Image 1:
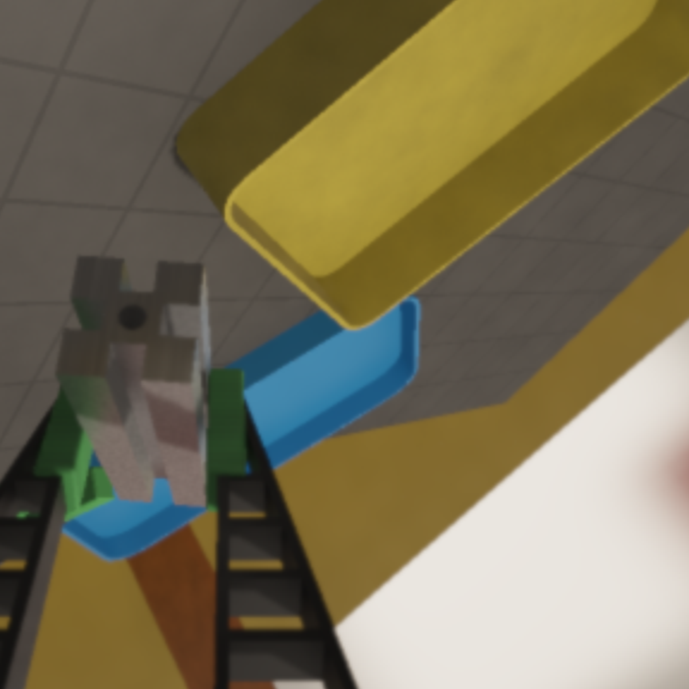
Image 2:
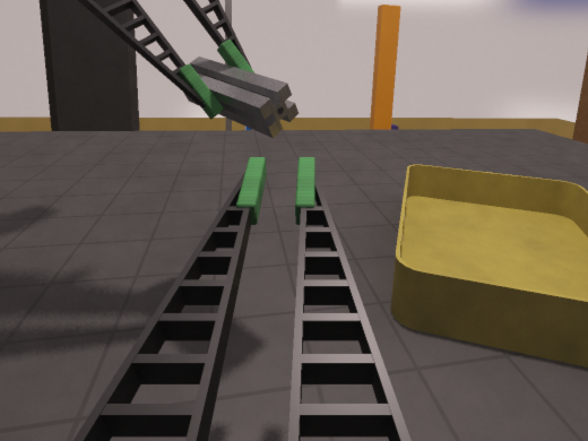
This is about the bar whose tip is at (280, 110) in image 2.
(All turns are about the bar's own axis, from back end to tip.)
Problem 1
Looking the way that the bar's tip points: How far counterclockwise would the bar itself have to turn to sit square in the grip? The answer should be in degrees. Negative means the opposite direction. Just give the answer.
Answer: 5
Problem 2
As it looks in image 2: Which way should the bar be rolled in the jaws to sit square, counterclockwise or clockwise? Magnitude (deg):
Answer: Clockwise, 5°
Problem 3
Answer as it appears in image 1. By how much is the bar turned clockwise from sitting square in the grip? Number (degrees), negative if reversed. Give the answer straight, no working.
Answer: 5
